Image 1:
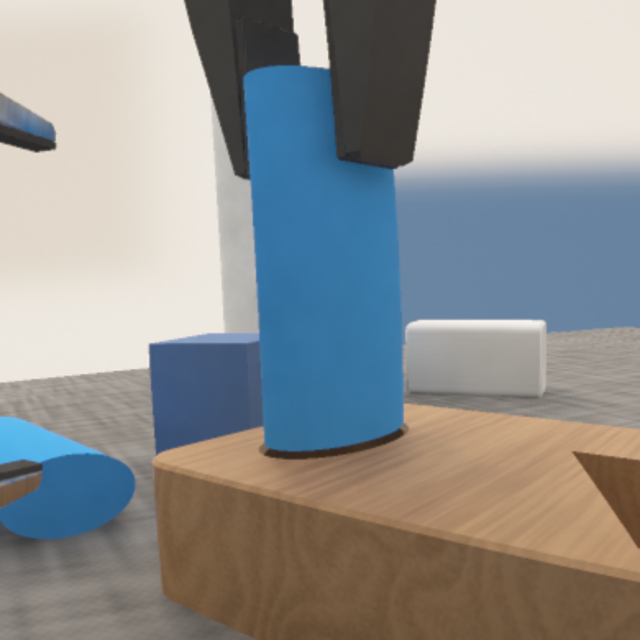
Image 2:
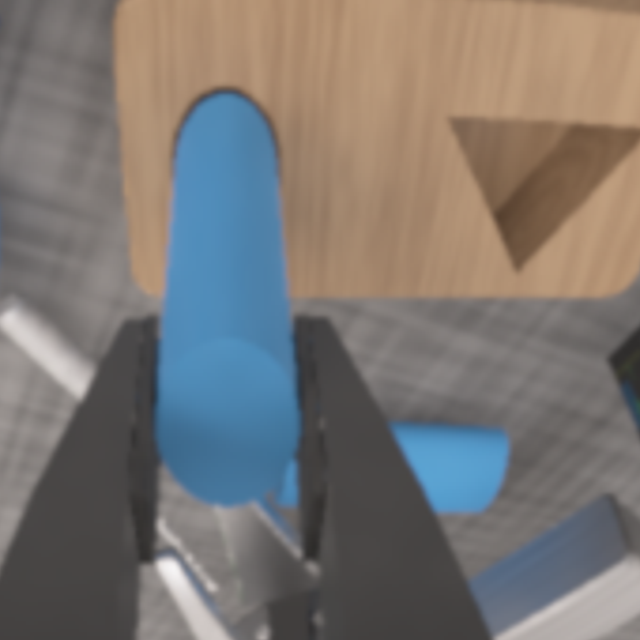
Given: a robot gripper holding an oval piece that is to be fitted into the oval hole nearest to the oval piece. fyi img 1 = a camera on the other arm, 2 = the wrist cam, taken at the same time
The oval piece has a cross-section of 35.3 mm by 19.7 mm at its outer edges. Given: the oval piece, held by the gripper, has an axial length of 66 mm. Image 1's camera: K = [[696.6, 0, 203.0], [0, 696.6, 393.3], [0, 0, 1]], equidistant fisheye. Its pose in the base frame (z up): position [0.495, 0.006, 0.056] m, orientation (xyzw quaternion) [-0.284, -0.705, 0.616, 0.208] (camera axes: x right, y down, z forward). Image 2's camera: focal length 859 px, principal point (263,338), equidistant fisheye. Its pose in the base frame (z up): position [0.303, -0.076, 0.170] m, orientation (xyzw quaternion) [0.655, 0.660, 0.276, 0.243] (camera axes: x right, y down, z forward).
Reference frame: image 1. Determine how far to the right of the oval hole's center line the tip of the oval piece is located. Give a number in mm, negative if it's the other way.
0.0
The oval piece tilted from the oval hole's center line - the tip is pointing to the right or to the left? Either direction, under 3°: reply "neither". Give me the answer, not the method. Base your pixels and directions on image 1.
neither
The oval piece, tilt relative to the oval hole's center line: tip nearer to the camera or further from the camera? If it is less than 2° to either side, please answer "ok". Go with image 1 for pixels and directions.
ok
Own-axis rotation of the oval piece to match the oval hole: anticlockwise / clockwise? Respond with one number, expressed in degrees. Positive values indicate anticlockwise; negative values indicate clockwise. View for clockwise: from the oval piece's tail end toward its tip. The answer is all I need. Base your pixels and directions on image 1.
0.0
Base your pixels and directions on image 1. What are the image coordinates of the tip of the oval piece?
(338,431)
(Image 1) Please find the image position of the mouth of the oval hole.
(338,437)
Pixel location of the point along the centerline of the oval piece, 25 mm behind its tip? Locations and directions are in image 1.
(333,299)
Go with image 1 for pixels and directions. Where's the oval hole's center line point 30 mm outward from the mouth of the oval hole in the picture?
(332,279)
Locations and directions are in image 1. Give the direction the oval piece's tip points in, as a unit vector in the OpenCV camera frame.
[0.06, 0.99, 0.15]
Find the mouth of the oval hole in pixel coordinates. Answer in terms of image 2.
(225,170)
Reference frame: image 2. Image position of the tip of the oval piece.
(225,174)
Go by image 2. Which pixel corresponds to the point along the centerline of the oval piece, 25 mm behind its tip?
(226,251)
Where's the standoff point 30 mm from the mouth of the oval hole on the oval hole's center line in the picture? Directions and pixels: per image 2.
(226,265)
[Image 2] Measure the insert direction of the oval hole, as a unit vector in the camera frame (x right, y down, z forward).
[-0.04, -0.68, 0.73]
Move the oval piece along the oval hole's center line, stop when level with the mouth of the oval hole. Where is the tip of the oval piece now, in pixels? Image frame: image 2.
(225,171)
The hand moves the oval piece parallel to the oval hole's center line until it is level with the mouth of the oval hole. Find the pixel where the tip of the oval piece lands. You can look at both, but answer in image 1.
(338,437)
